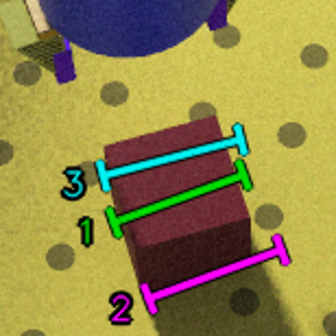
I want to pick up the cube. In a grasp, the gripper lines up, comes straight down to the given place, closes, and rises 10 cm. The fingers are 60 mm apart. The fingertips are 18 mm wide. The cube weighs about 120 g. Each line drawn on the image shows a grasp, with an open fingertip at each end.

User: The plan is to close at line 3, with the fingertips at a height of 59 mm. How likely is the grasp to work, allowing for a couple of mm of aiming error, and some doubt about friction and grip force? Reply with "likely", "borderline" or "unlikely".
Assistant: unlikely
